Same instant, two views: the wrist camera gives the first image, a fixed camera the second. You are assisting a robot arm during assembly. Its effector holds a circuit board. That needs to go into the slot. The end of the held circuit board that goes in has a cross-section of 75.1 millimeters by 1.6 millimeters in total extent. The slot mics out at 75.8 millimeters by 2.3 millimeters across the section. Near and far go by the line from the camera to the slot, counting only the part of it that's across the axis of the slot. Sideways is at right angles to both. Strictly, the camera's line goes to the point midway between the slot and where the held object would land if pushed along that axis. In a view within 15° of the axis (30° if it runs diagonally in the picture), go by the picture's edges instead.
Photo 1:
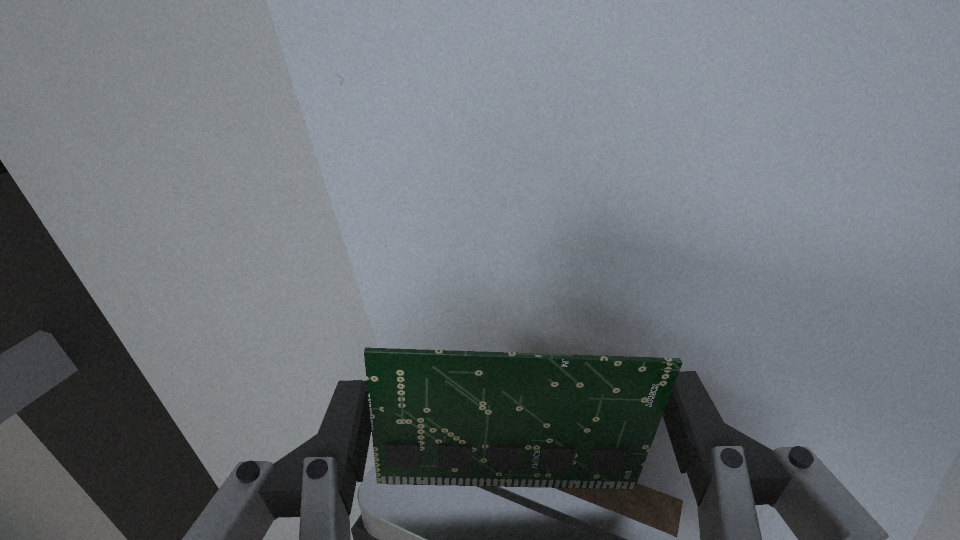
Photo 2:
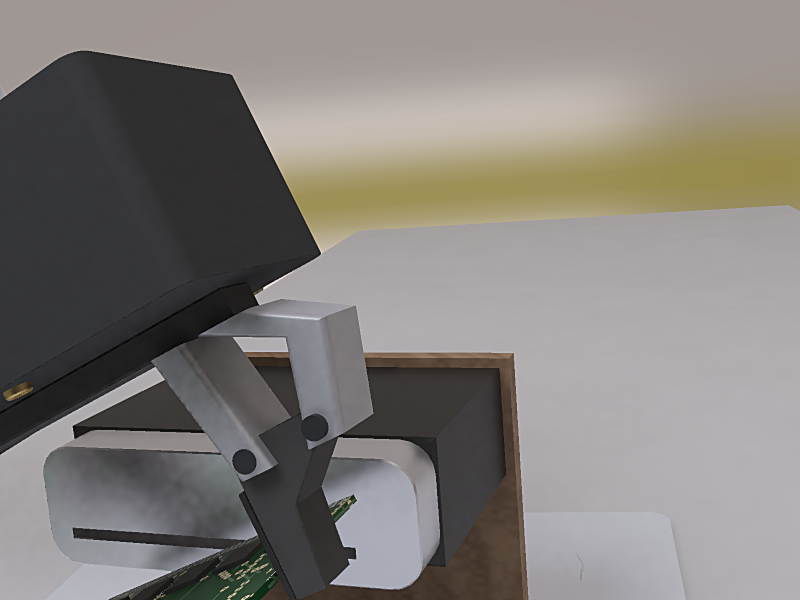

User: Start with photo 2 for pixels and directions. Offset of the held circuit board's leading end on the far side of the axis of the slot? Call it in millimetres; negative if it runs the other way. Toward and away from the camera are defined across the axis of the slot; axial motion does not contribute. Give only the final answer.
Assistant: -9

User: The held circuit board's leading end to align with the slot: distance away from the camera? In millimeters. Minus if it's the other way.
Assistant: 9

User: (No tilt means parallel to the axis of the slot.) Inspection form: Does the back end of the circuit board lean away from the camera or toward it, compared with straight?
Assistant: The back end leans 3° away from the camera.

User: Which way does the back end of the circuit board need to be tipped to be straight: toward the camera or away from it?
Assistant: The back end needs to be tipped toward the camera.

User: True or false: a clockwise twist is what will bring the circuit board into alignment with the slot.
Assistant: True

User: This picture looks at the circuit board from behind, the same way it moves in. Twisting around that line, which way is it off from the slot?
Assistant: Counterclockwise.
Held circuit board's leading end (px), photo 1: (506, 484)
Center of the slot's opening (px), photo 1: (540, 508)
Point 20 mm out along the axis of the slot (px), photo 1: (545, 469)
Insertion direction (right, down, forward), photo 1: [-0.01, 0.81, 0.59]
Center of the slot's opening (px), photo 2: (207, 542)
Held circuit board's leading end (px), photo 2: (225, 552)
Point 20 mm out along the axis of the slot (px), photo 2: (162, 579)
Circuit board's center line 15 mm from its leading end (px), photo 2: (189, 584)
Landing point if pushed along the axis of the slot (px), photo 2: (244, 536)
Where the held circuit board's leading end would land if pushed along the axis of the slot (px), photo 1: (506, 502)

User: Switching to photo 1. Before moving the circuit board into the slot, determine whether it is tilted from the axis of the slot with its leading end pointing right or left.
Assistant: Left

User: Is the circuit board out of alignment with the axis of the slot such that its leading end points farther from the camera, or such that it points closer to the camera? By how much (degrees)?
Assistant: Closer, 1 deg
